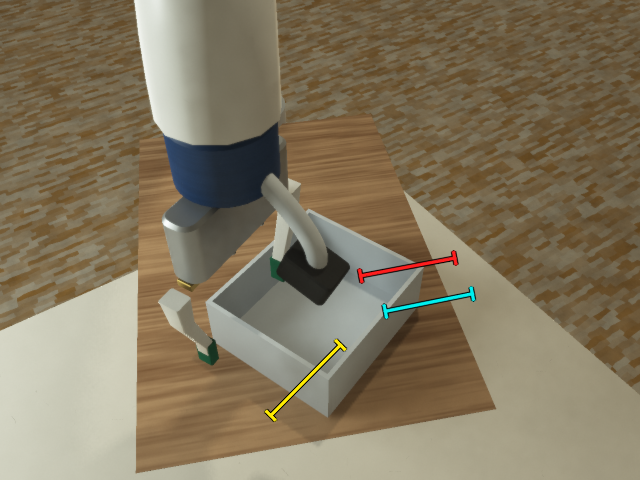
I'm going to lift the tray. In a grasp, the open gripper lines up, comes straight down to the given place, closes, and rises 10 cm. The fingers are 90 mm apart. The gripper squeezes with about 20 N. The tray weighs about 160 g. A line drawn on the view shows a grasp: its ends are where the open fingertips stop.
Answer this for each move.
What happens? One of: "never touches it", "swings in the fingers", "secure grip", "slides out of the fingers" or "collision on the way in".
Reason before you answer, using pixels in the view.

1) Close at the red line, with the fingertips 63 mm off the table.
Open fingertips: (360, 275) and (454, 258)
Way in: clear.
Between the pads: nothing. They close 4 mm short of it.
Answer: never touches it
